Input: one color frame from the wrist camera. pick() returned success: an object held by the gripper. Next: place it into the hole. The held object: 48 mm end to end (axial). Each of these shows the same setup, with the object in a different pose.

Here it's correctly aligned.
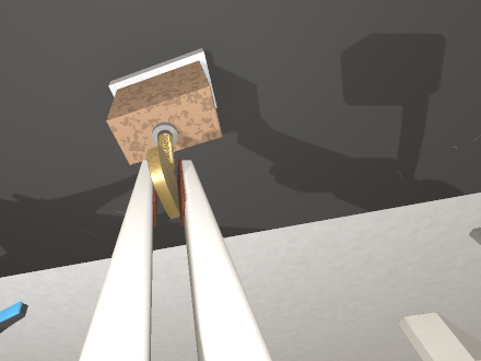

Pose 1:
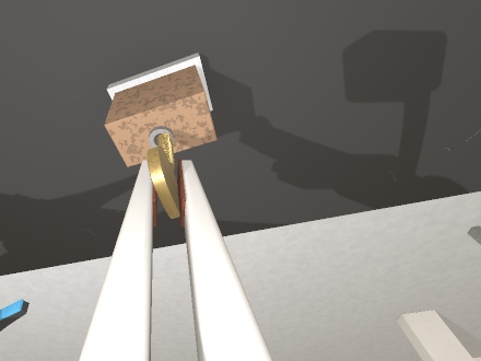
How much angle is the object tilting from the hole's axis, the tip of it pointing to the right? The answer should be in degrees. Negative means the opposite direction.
0
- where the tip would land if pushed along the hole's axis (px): x=164, y=133

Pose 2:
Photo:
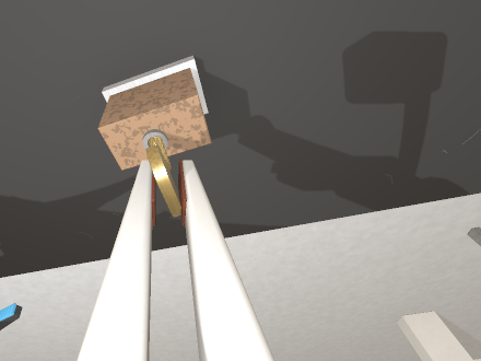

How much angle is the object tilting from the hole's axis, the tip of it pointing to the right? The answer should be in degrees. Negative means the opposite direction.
-7
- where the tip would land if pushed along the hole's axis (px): x=155, y=138

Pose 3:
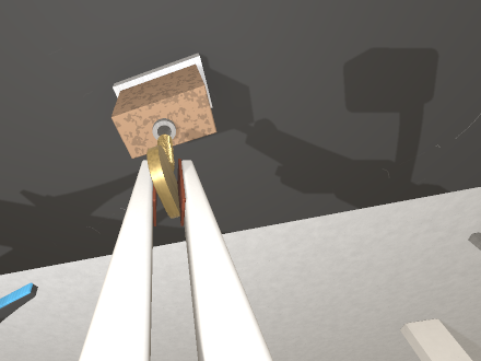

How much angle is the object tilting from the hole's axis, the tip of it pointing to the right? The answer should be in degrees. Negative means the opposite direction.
0
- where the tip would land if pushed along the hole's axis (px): x=164, y=126

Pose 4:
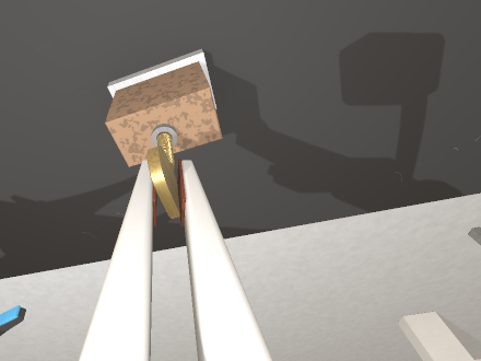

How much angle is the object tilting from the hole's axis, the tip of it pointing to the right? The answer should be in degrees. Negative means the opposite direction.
0
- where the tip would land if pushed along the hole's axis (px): x=164, y=138
